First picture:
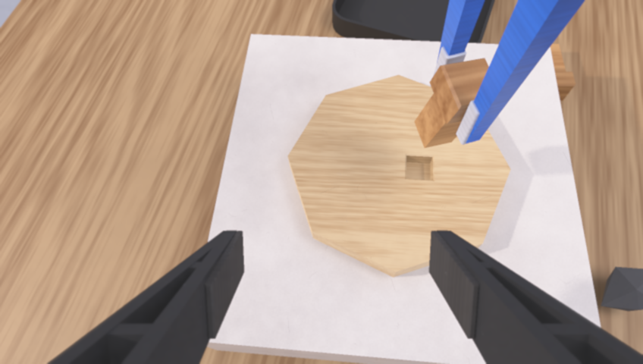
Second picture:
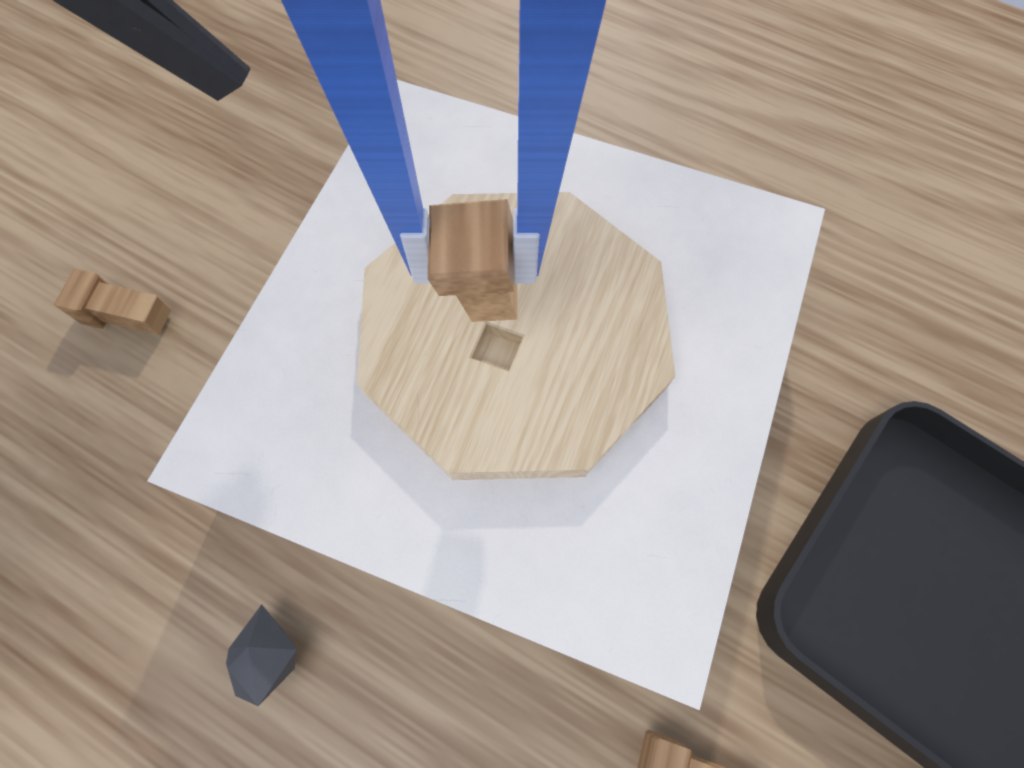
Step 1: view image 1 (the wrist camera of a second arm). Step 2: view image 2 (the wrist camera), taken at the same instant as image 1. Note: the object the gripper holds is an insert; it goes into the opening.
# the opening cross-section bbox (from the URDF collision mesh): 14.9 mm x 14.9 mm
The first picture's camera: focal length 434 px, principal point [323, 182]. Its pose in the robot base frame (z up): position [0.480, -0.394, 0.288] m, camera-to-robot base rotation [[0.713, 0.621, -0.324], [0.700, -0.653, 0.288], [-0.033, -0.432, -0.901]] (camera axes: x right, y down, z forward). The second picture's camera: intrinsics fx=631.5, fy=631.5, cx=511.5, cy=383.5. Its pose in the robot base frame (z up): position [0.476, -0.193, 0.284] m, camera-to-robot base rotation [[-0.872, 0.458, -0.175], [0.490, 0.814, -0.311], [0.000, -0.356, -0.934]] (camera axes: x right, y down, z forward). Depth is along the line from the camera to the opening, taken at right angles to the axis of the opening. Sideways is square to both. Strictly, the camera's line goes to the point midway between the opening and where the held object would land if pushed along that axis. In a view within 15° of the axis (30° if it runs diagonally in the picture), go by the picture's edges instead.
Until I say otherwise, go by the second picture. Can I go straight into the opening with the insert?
Not yet. Tilt the insert's top 8° right and 7° away from the camera, pivoting on its lower end. Twist it 21° clockwise, as seen from its top. Then slide it straight in.
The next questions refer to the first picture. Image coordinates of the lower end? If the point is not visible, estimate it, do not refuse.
[432, 132]
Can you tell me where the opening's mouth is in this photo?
[419, 167]
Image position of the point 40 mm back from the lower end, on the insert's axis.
[468, 87]
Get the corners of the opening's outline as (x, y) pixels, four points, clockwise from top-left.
[406, 154], [432, 156], [433, 179], [406, 178]
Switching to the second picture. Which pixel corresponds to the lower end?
[494, 299]
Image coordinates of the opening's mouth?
[497, 346]
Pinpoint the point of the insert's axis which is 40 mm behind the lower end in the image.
[470, 244]
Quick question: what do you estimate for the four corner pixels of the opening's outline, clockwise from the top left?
[486, 323], [523, 336], [508, 370], [471, 357]
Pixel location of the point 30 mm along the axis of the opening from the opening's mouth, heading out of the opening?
[495, 308]
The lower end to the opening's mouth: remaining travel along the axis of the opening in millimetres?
36 mm
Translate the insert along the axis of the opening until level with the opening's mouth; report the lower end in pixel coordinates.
[497, 346]
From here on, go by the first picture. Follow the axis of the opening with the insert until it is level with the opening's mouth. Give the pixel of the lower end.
[419, 167]
